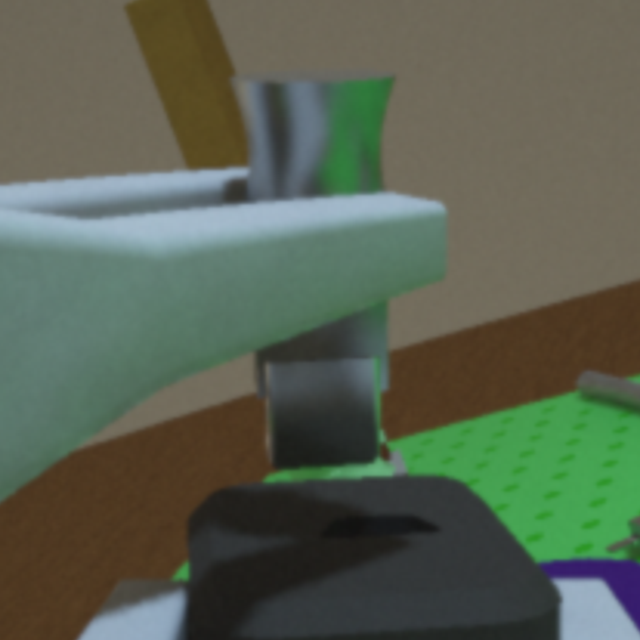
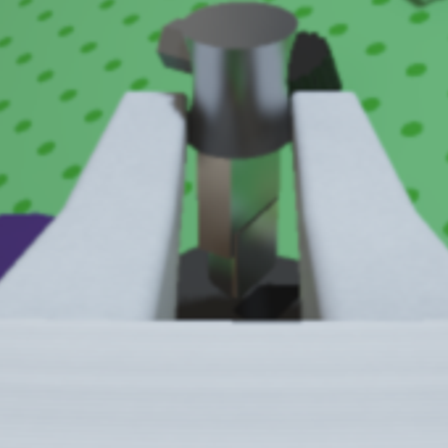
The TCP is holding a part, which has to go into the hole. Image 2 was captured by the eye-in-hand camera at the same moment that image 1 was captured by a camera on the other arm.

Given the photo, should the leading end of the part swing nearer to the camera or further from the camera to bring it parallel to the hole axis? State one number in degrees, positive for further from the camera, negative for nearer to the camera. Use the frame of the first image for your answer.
-8.1
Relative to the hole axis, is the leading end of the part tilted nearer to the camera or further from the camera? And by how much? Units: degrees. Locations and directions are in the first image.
Further, 8.1°
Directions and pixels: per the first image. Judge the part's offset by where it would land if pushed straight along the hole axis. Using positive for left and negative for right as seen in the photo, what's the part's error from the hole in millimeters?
+4.6 mm
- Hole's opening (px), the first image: x=377, y=525
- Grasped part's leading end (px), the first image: x=322, y=457
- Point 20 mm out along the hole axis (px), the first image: x=373, y=292
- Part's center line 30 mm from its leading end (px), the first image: x=313, y=98
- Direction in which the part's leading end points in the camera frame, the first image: [0.01, 0.88, 0.48]
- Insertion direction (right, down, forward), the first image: [0.02, 0.94, 0.35]
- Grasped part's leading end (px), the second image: x=239, y=276
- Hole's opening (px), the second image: x=267, y=302
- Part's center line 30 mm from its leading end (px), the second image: x=239, y=40
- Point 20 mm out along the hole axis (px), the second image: x=249, y=154
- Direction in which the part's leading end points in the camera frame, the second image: [0.00, 0.89, 0.46]
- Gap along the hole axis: 6.2 mm
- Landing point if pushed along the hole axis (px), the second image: x=245, y=321
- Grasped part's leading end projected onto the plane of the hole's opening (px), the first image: x=324, y=527
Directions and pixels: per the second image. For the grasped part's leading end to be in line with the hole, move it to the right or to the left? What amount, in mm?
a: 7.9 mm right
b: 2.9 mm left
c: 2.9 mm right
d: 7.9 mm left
c
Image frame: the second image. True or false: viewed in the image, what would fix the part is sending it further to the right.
True
